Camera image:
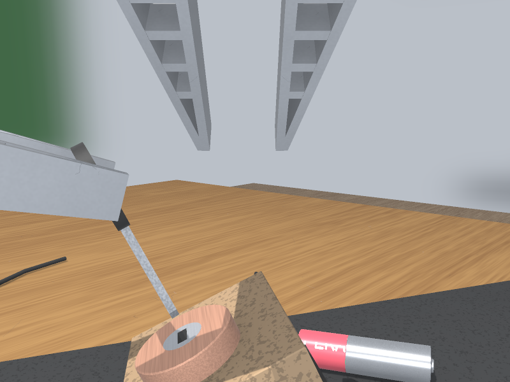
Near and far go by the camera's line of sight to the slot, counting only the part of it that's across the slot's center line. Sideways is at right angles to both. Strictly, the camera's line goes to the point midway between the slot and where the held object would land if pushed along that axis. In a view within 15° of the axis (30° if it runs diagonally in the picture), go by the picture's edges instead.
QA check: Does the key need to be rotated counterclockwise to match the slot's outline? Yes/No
No
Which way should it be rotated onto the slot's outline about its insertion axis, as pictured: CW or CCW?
CW
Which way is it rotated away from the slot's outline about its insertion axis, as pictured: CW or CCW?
CCW
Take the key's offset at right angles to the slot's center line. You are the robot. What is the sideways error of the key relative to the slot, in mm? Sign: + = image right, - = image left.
+1 mm
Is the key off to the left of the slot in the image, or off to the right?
It's off to the right.
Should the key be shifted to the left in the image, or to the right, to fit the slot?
It should be shifted to the left.
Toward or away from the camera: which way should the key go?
Away from the camera
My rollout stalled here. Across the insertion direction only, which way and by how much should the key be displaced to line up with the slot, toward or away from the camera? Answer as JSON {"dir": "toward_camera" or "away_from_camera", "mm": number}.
{"dir": "away_from_camera", "mm": 5}
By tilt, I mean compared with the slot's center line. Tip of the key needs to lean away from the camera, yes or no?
No
